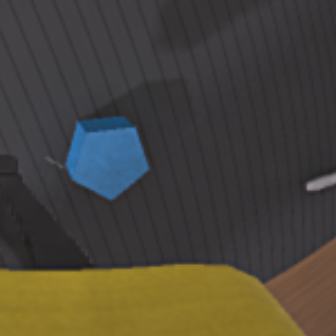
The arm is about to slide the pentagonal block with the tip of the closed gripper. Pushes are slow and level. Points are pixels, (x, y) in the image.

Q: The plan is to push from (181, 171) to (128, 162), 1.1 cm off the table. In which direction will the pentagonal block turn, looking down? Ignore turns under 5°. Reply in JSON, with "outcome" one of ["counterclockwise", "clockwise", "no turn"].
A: {"outcome": "no turn"}
